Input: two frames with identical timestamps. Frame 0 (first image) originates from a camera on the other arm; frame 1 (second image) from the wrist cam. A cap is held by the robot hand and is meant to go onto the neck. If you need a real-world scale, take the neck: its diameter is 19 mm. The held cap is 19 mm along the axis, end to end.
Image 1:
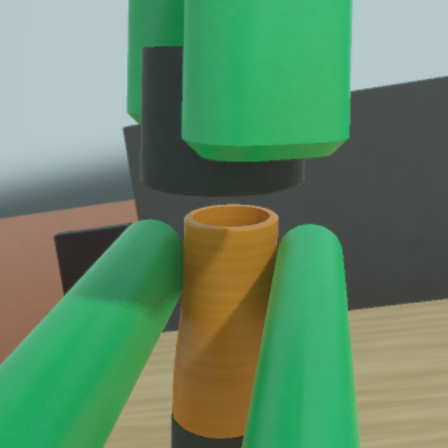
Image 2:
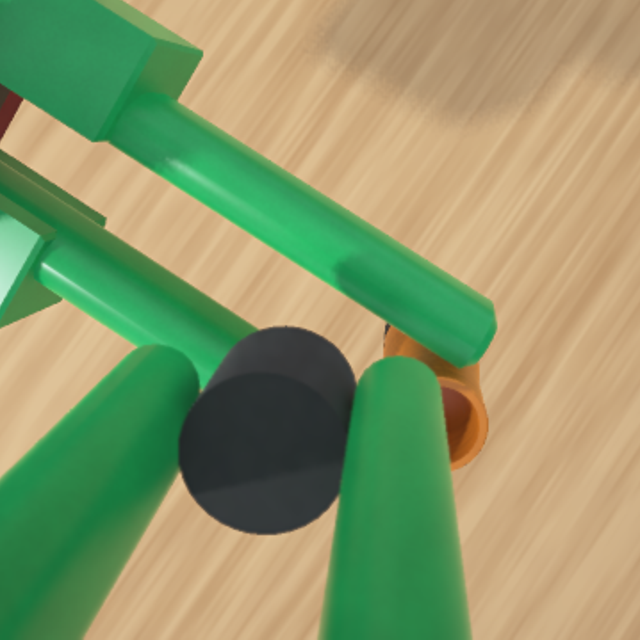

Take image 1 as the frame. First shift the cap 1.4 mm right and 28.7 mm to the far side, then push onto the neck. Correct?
Yes. It's already straight, so go ahead.
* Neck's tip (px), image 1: [231, 215]
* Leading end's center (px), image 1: [224, 178]
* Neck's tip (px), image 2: [437, 426]
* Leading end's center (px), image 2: [286, 394]
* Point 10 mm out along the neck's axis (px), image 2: [440, 454]
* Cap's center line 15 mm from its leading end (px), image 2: [268, 440]
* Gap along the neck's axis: 13.5 mm
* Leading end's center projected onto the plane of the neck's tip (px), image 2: [298, 362]
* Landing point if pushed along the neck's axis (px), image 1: [222, 267]
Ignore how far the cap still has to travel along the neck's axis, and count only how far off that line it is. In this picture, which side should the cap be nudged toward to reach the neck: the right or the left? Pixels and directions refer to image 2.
It should be nudged toward the right.
